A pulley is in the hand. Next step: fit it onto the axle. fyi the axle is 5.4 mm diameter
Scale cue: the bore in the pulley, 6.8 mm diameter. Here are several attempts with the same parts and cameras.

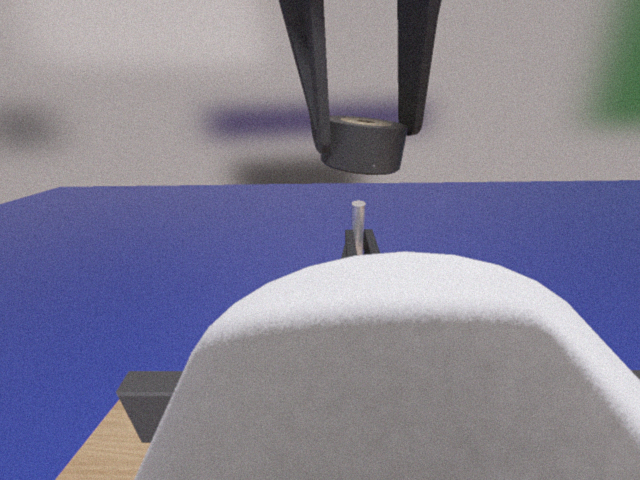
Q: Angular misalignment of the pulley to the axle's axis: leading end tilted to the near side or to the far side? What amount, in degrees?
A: near side, 6 degrees

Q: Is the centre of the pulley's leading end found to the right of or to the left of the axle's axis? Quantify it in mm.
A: left, 0.1 mm

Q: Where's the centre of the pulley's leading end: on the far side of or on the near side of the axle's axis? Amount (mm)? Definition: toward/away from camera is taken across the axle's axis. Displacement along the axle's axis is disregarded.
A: far side, 0.2 mm

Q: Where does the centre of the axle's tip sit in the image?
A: [358, 203]

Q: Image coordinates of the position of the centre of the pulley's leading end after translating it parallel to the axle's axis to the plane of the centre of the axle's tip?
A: [358, 203]

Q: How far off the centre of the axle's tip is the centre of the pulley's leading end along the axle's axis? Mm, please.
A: 15.8 mm

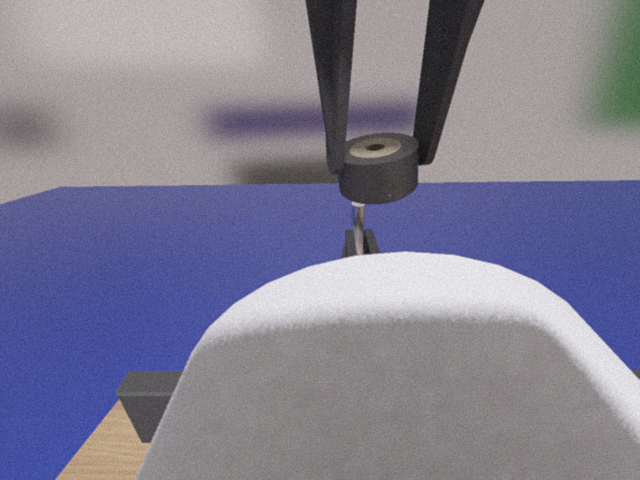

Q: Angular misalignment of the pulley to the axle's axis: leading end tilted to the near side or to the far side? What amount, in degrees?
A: far side, 5 degrees

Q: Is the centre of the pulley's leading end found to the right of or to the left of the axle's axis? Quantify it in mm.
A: right, 7.1 mm

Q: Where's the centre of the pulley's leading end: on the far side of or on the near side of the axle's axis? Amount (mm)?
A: near side, 0.2 mm

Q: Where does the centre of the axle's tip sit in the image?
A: [358, 203]

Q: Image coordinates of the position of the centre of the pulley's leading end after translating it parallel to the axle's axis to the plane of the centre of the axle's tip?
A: [376, 204]

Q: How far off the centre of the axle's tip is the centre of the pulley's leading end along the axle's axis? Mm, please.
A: 7.8 mm

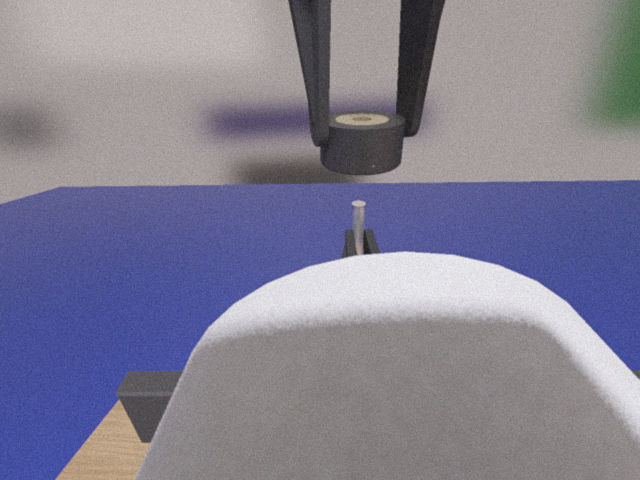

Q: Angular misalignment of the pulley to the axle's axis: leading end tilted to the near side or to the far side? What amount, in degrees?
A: 0 degrees

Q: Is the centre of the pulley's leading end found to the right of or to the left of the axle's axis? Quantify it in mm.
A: 0.0 mm

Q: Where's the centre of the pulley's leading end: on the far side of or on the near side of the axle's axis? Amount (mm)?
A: 0.0 mm

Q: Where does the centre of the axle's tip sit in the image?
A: [358, 203]

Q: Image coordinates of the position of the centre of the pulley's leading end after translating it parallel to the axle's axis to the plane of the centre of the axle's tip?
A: [358, 203]

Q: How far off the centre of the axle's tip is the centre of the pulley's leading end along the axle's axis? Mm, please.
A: 16.9 mm
